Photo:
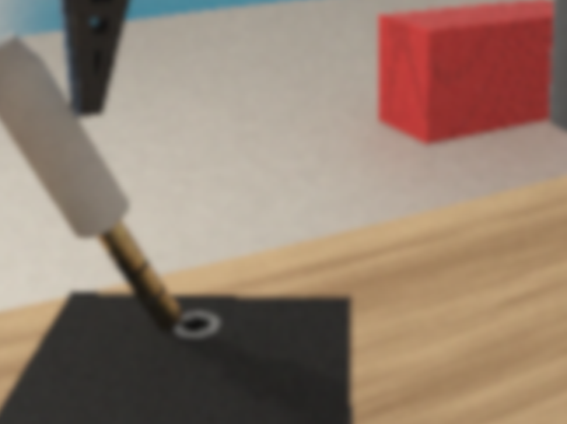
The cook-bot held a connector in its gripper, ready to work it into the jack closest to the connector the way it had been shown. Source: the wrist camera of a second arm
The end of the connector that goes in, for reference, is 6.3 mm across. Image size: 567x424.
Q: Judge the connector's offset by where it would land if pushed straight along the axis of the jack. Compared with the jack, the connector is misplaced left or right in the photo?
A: Left

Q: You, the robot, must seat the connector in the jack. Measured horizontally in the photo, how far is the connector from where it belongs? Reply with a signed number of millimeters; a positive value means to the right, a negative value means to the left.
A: -5.1 mm

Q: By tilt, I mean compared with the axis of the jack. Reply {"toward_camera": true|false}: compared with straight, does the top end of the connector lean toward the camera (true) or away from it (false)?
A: {"toward_camera": true}

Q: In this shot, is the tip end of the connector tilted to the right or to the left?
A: It's tilted to the right.

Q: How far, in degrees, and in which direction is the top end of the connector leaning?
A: 23° to the left
